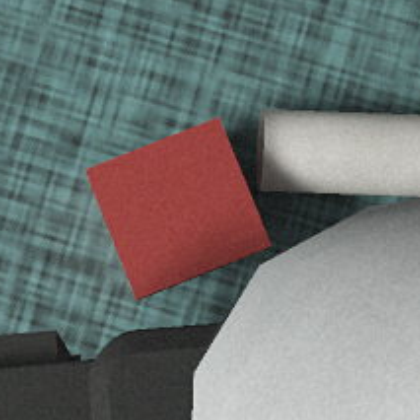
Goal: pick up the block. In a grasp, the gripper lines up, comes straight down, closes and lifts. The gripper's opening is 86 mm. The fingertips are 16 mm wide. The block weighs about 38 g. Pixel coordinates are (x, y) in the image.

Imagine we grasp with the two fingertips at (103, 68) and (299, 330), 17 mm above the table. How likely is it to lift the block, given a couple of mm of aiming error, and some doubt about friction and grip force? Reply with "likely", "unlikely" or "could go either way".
likely
